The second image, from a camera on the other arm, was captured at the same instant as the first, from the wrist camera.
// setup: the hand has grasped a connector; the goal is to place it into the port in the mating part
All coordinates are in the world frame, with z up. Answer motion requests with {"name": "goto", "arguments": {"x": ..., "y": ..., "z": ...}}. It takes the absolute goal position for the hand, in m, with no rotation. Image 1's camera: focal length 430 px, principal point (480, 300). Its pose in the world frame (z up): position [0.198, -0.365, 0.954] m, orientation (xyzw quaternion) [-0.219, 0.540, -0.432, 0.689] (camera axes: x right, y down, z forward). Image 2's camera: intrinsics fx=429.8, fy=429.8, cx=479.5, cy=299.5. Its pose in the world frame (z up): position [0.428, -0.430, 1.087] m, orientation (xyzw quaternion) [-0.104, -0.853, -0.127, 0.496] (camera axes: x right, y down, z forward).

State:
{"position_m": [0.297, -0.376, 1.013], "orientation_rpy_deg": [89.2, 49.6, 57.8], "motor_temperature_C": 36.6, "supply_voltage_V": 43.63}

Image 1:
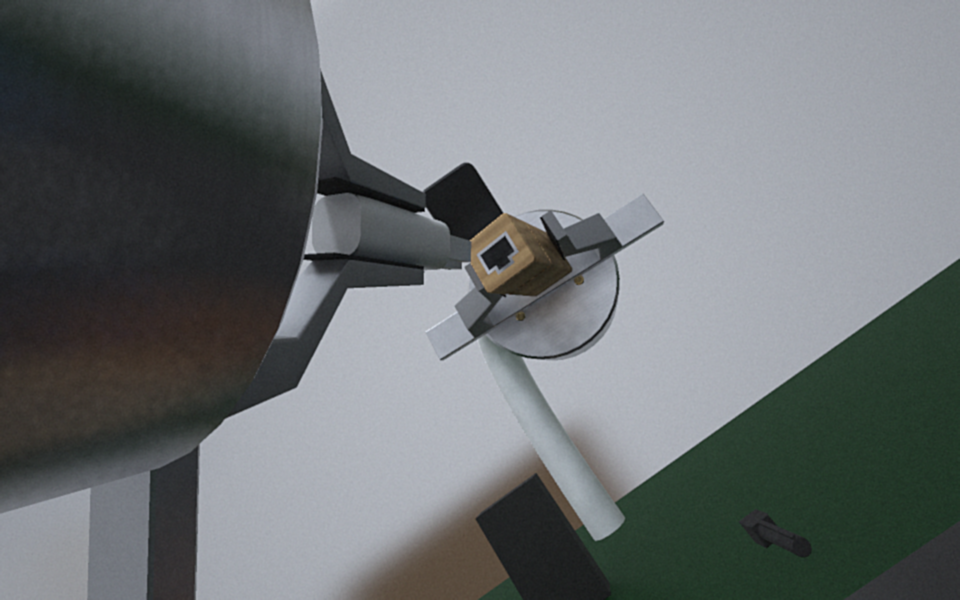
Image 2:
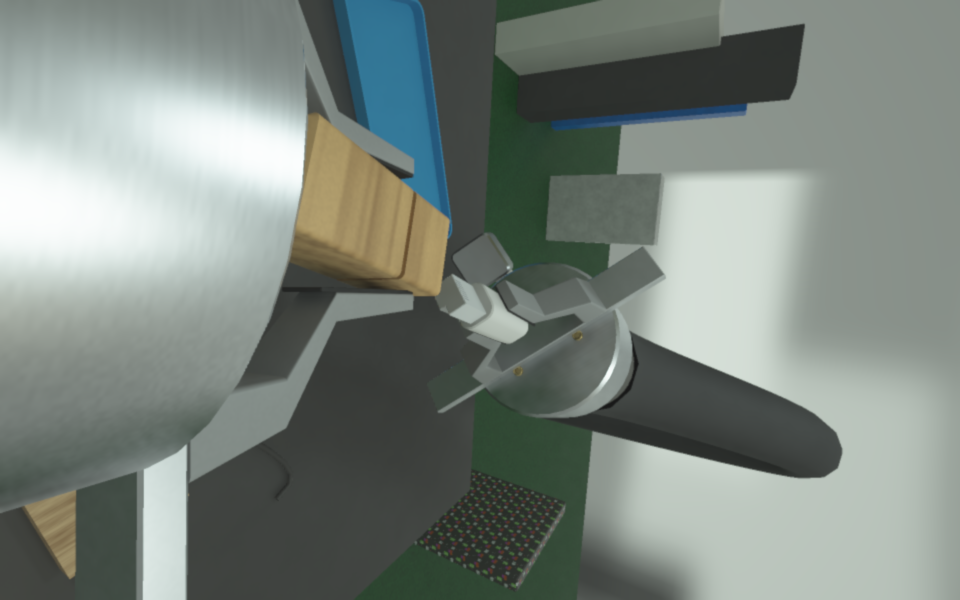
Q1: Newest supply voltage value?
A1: 43.63 V
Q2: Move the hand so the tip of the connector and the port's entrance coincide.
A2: {"name": "goto", "arguments": {"x": 0.312, "y": -0.391, "z": 1.012}}
